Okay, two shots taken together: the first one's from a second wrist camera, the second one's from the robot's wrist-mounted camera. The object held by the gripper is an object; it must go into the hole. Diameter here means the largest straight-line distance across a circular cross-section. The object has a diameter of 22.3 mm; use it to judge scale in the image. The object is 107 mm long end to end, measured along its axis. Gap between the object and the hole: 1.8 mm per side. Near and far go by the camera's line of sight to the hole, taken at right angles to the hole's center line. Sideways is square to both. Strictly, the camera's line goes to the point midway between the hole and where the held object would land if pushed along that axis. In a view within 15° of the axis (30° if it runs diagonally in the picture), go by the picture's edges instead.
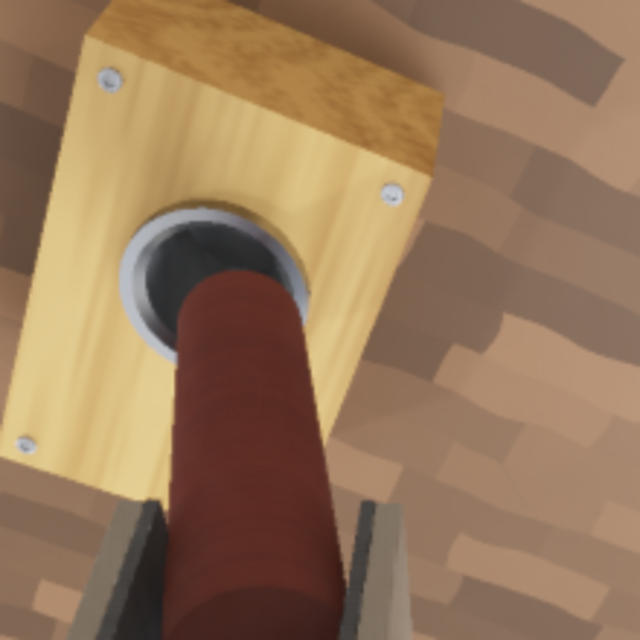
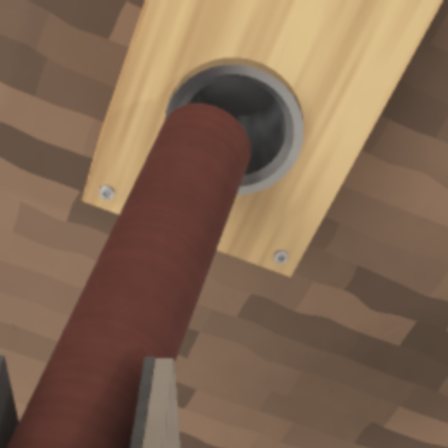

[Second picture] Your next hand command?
Swing the object's tail end 11.0 degrees right and 9.1 degrees toward the camera, pivoting on its tip. Shift the object 0.0066 m right. Then guide it straight in.
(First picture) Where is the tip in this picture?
(241, 329)
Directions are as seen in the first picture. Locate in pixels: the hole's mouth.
(213, 296)
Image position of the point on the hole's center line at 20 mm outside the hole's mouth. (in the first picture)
(192, 351)
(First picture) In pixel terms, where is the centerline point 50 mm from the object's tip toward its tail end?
(248, 450)
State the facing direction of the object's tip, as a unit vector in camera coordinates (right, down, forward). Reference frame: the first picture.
[-0.20, -0.52, 0.83]
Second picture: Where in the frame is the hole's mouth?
(233, 133)
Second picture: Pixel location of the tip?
(205, 144)
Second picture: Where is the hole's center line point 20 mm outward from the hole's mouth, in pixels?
(231, 173)
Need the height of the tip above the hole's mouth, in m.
0.0093 m
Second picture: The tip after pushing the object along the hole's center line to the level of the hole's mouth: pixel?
(207, 126)
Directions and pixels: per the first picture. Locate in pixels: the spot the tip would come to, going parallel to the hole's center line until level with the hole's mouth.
(249, 305)
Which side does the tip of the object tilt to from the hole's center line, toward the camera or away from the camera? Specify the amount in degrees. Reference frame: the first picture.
Away, 12.2 degrees
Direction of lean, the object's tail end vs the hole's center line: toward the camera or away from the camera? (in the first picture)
Toward
